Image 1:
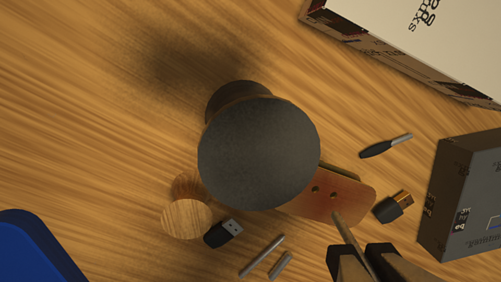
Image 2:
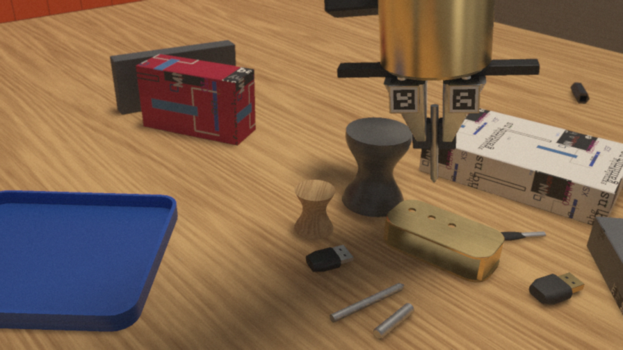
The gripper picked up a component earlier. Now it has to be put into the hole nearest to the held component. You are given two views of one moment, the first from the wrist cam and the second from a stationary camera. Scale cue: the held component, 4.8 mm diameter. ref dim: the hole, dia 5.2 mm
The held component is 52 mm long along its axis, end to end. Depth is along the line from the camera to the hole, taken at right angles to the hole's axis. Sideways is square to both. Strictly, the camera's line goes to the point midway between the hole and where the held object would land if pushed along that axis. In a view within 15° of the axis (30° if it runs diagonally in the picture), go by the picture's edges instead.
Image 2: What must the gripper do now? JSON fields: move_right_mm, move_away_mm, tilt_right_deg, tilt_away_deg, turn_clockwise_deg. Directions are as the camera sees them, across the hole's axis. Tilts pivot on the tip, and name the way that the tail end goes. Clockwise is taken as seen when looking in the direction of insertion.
{"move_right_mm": 1.7, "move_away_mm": -3.0, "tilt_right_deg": 7, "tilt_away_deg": 0, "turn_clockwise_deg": 0}
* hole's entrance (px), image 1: [315, 189]
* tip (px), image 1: [333, 211]
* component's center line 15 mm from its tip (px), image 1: [346, 234]
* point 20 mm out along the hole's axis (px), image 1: [331, 210]
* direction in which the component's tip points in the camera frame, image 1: [-0.04, -0.37, 0.93]
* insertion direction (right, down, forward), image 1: [-0.15, -0.37, 0.92]
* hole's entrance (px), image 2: [431, 217]
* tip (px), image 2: [434, 182]
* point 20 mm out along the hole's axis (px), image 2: [435, 191]
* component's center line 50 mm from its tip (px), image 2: [434, 108]
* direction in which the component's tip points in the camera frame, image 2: [0.09, 0.88, 0.47]
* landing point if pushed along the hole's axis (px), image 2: [429, 214]
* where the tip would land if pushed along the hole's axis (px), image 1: [313, 185]
